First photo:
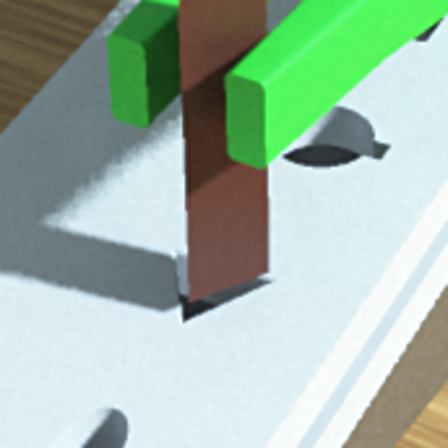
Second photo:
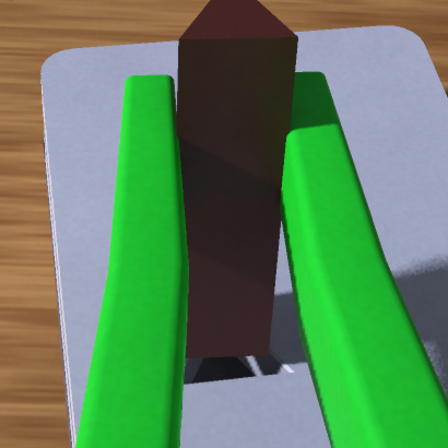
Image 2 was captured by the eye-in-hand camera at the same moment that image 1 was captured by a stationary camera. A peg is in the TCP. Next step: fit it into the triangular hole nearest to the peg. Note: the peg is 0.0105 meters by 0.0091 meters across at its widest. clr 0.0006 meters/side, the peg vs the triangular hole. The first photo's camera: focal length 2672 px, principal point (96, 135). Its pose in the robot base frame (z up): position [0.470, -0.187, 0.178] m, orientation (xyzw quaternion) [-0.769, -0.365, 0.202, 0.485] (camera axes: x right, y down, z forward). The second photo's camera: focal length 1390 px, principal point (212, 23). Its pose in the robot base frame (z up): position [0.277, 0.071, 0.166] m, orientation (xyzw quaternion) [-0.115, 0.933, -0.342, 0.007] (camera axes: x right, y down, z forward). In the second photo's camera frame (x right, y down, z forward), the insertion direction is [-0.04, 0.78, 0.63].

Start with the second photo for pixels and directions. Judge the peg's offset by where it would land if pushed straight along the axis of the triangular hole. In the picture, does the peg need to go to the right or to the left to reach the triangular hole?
It needs to go to the right.

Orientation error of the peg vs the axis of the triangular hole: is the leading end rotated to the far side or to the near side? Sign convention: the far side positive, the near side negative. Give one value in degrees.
0

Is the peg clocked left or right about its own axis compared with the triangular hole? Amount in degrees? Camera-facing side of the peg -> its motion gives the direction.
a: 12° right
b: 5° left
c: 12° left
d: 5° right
b

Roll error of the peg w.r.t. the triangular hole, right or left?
Left

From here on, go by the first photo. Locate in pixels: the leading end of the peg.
(216, 272)

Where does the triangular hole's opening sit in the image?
(210, 283)

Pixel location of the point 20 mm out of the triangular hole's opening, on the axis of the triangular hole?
(205, 144)

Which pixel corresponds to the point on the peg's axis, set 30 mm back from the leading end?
(210, 56)

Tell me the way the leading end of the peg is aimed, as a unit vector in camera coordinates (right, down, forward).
[0.05, 0.80, 0.60]

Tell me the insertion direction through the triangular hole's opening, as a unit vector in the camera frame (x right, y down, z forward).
[0.05, 0.80, 0.60]

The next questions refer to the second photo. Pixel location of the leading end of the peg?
(217, 334)

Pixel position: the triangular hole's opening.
(227, 350)

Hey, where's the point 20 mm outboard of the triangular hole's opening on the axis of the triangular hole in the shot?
(235, 224)

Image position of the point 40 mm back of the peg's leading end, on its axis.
(233, 51)

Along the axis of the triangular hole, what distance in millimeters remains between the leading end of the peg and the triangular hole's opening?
2.3 mm

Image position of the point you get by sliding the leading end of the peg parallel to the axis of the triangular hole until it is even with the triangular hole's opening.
(216, 348)

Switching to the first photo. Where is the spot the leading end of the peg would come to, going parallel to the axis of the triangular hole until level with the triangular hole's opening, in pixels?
(217, 288)

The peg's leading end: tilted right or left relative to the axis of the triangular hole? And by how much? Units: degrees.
0°
